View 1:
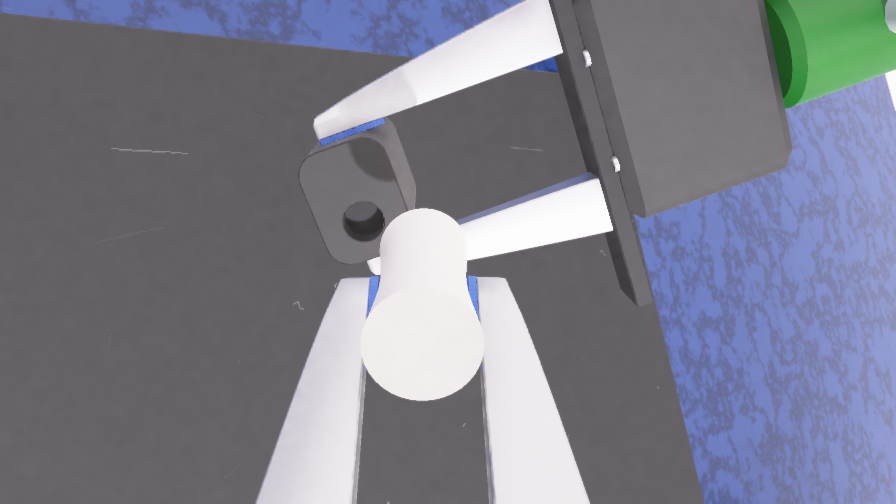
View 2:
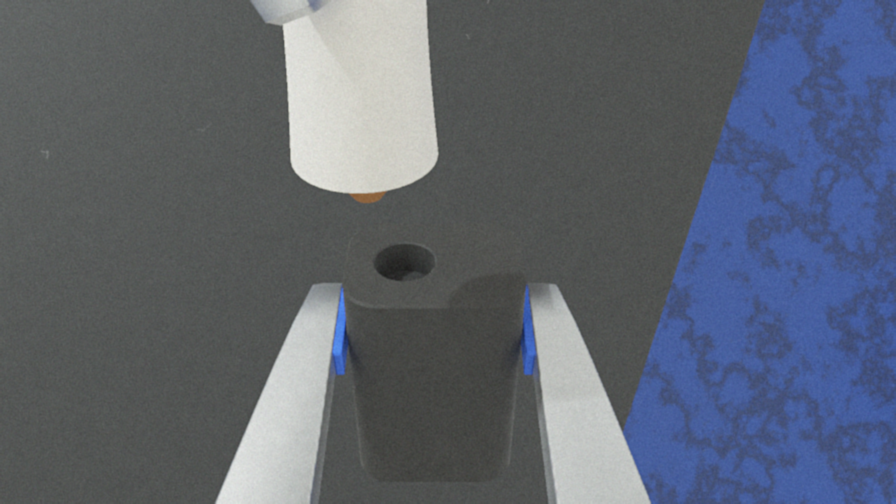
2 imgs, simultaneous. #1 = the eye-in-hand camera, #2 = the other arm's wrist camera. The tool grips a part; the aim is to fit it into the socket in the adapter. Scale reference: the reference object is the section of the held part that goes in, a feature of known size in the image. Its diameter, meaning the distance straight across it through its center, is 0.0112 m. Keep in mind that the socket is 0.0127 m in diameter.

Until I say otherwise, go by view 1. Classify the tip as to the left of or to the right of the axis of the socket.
Right

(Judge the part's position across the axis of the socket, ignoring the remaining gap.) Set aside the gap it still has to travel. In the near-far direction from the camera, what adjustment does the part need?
Move it farther from the camera.

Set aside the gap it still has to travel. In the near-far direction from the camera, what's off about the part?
It's too near the camera.

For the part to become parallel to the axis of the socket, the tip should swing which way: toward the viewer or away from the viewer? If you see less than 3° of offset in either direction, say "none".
none

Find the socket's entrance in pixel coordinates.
(363, 221)

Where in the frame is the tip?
(423, 242)

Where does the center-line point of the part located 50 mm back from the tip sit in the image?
(422, 313)

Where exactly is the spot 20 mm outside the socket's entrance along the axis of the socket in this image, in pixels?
(357, 240)

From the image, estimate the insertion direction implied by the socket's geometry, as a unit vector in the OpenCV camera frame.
[-0.02, -0.31, 0.95]

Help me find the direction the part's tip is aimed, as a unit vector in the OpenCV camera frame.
[-0.02, -0.31, 0.95]

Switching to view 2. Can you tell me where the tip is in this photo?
(367, 195)

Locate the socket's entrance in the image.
(404, 260)

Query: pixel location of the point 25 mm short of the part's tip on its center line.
(357, 47)

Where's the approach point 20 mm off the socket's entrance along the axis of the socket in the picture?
(401, 177)

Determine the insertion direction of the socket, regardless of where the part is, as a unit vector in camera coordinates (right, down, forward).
[0.00, 0.79, 0.61]

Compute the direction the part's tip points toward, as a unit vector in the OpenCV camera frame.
[0.00, 0.79, 0.61]

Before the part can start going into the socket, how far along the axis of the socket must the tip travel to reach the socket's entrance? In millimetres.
28 mm

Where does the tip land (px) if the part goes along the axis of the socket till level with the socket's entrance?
(376, 320)

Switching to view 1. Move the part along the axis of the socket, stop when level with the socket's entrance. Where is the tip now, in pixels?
(424, 216)

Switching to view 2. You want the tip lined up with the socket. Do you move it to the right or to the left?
Right

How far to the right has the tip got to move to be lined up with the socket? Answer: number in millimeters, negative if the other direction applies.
6
